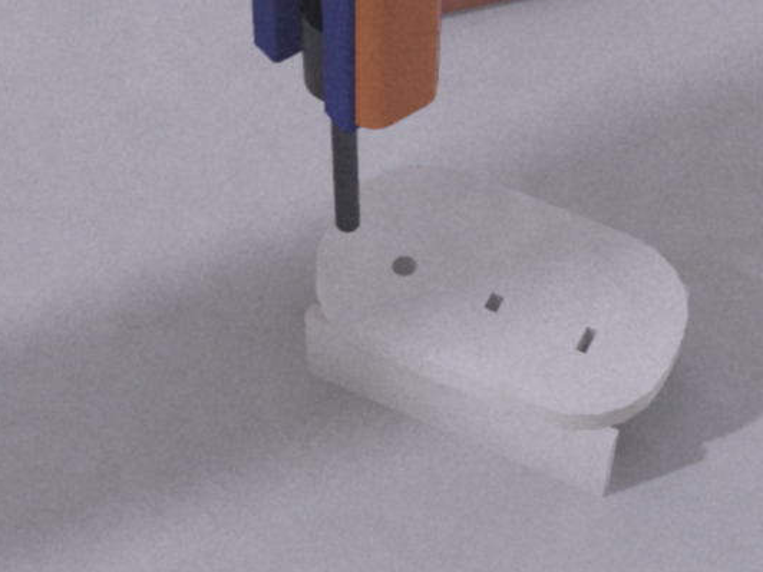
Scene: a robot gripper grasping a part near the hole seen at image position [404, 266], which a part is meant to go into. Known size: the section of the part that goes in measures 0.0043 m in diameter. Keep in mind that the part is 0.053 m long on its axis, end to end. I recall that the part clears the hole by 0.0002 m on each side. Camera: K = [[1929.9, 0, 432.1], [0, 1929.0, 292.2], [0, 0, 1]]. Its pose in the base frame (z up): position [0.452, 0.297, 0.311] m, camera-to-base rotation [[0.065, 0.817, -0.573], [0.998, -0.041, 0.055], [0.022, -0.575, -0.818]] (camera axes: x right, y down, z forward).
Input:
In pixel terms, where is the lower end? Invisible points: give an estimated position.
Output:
[347, 224]

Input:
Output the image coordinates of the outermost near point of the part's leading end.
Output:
[347, 232]

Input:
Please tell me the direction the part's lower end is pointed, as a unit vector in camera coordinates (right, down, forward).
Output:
[-0.01, 0.59, 0.81]

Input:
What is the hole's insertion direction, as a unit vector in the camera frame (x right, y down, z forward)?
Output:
[-0.02, 0.57, 0.82]

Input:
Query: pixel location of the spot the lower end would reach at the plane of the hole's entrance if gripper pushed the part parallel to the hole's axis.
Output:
[349, 295]

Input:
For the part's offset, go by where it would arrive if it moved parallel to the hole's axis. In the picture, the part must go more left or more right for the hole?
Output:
More right

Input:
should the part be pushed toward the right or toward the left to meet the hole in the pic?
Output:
toward the right

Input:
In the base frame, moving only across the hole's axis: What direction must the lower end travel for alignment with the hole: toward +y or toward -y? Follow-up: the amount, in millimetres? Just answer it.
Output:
+y, 10.3 mm

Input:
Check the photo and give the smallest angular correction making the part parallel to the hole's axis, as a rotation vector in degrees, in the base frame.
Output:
[-1, 1, 0]

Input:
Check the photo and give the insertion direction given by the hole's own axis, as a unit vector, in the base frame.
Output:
[0.00, 0.00, -1.00]

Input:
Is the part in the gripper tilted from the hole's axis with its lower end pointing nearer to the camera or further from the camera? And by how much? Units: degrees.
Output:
Nearer, 0.8°

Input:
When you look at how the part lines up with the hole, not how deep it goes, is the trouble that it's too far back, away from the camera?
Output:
No

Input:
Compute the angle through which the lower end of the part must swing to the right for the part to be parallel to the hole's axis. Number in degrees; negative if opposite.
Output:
-0.5

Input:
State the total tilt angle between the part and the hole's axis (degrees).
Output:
0.9°
